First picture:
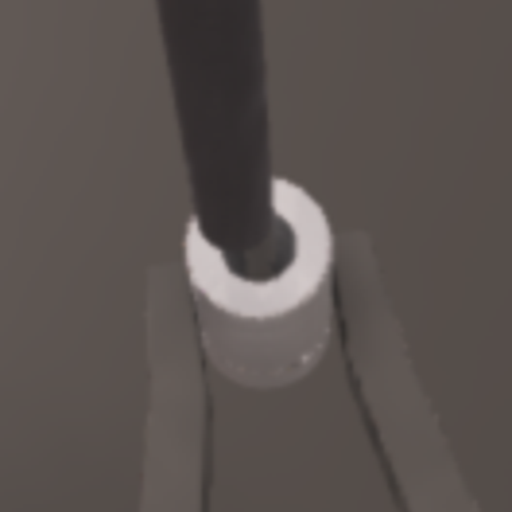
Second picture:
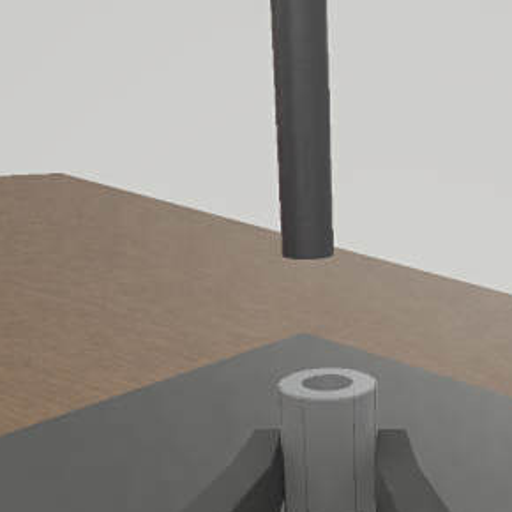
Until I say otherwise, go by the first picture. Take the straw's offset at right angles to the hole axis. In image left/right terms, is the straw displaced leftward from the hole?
Yes
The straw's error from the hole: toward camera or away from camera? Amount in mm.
Toward camera, 3 mm.
